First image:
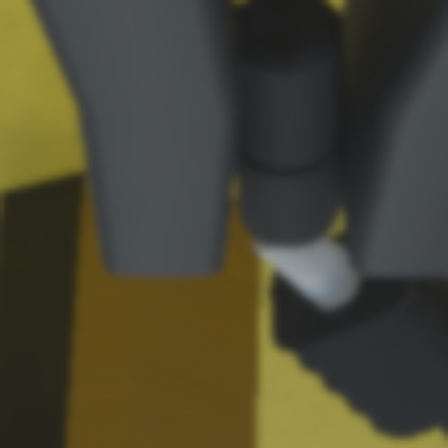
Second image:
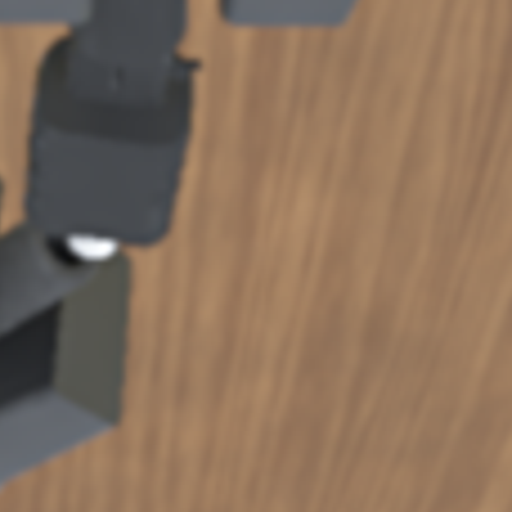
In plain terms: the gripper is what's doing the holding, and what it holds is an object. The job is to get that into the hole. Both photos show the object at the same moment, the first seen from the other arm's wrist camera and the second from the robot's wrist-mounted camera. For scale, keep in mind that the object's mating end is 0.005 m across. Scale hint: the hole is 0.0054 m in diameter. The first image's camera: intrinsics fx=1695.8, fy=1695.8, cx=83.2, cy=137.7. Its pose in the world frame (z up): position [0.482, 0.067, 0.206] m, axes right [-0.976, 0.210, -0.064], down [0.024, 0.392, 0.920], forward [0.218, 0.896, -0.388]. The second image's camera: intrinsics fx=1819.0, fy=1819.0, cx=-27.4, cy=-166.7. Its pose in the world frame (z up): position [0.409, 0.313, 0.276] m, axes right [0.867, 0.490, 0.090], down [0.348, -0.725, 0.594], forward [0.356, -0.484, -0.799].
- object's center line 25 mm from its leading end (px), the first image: (426, 365)
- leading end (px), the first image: (275, 226)
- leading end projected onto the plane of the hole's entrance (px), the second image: (75, 245)
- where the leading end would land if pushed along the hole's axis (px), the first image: (274, 207)
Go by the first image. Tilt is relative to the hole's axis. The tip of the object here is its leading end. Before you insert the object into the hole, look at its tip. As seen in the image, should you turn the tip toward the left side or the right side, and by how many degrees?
The right side, 33 degrees
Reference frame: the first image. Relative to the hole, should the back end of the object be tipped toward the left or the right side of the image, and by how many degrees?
Toward the left side, 33 degrees
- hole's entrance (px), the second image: (66, 242)
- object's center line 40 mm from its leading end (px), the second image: (127, 12)
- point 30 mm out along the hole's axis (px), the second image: (266, 112)
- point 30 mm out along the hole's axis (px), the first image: (293, 384)
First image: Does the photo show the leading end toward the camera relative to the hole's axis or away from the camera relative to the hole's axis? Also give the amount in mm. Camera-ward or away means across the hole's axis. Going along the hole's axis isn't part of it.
away, 0.1 mm
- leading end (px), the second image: (92, 234)
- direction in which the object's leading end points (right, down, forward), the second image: [-0.02, 0.63, 0.78]
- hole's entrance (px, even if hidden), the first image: (289, 208)
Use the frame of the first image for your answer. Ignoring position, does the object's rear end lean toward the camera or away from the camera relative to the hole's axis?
toward
